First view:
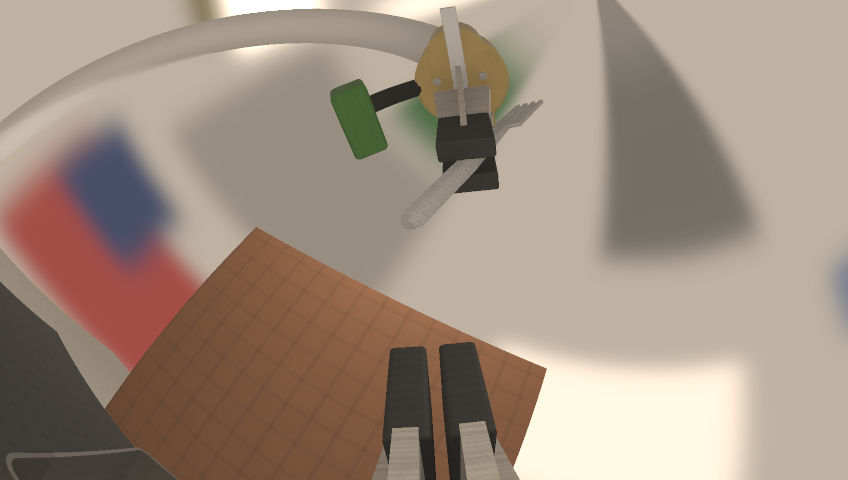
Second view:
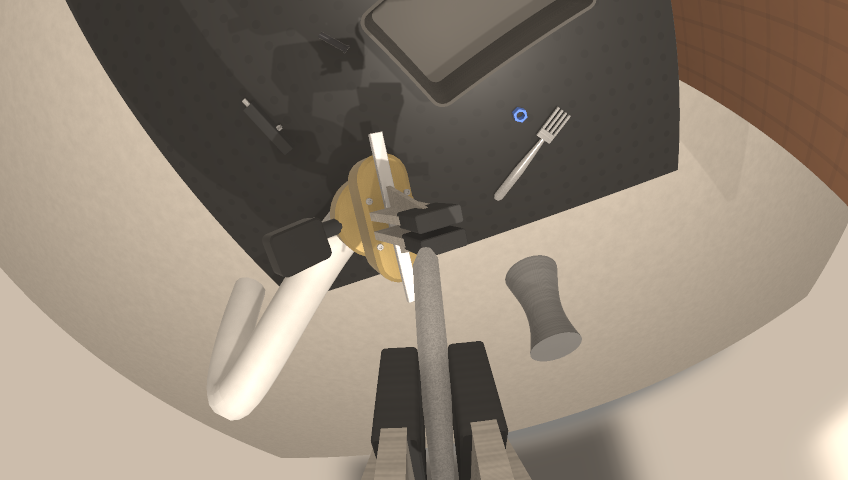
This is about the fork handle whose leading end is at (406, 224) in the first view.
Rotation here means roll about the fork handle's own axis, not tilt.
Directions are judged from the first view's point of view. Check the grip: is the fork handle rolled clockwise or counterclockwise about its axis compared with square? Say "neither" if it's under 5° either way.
Counterclockwise
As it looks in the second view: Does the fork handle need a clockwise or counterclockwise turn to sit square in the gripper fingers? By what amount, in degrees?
Counterclockwise, 19°
